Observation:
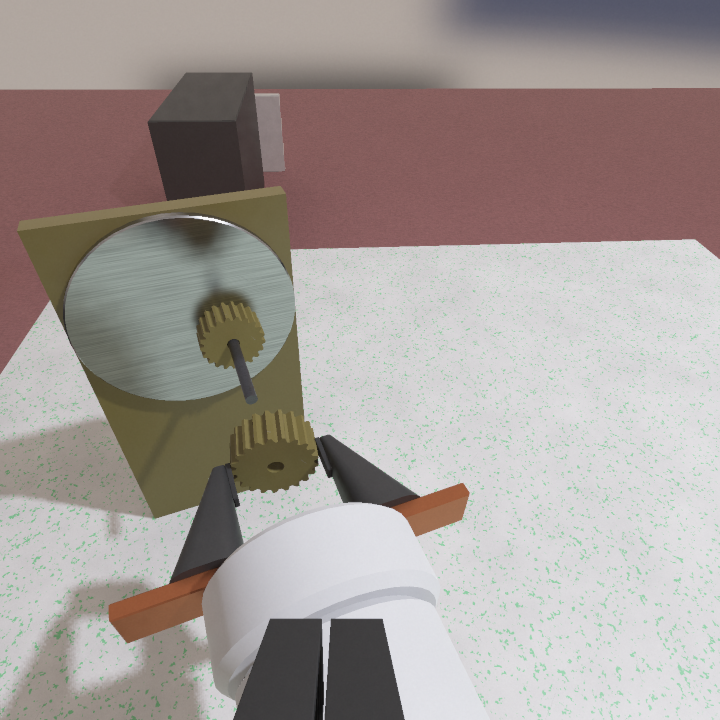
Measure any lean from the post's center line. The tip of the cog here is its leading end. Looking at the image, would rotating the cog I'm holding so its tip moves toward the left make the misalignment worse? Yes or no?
No

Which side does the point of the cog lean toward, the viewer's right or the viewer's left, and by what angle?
The viewer's right, 9°

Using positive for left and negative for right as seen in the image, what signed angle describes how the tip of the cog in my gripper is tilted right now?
-9°

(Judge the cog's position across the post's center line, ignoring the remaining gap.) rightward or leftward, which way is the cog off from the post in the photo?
rightward

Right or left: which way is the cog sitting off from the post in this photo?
right

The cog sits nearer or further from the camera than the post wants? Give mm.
Nearer, 9.0 mm.

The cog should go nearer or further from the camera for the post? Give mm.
Further, 9.0 mm.
